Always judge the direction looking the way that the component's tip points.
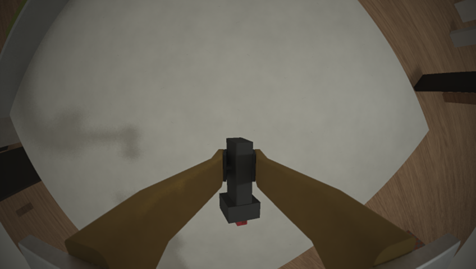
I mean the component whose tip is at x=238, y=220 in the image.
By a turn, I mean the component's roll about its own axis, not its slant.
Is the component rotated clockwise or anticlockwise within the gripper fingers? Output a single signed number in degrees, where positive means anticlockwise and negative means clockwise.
19
